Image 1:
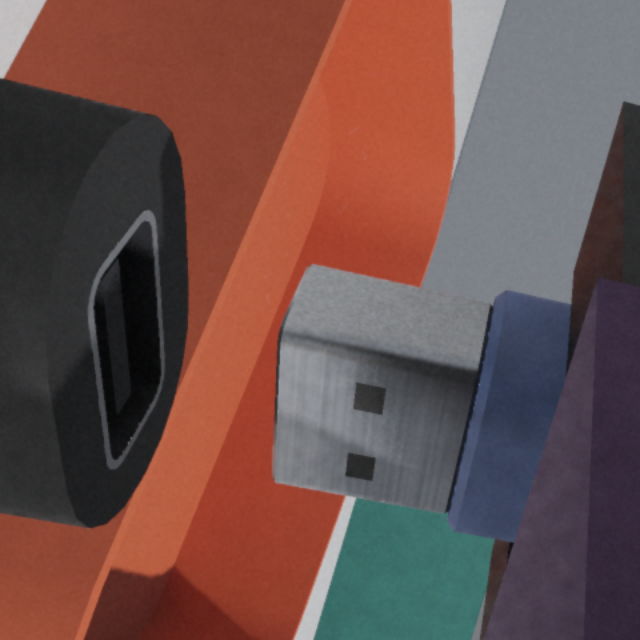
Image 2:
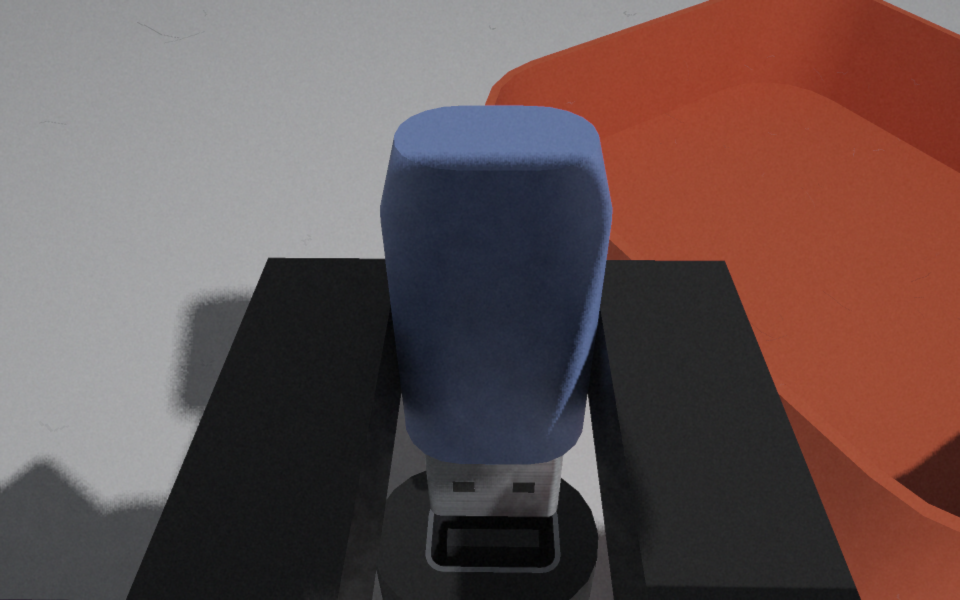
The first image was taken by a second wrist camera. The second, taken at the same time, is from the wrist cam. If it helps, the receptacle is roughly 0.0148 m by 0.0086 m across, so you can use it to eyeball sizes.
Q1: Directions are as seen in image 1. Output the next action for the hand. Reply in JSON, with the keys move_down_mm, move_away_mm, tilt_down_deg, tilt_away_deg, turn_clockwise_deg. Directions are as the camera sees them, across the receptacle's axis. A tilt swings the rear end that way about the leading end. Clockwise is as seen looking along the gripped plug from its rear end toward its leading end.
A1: {"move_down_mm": 0.0, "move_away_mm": -0.1, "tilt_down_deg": 0, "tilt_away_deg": 0, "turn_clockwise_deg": 0}
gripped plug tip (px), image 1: [290, 375]
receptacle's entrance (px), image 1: [130, 343]
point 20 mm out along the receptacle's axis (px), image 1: [444, 407]
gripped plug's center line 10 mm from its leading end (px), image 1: [443, 406]
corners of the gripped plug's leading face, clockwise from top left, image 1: [311, 254], [300, 411], [270, 490], [276, 329]
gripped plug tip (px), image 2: [493, 486]
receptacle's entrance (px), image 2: [493, 534]
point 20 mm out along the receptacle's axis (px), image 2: [493, 430]
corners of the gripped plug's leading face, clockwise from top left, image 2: [434, 457], [554, 459], [558, 518], [428, 516]
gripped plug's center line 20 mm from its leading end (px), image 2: [494, 362]
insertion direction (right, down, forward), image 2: [0.00, 0.75, 0.66]
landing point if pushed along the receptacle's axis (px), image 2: [493, 533]
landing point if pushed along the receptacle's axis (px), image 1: [131, 343]
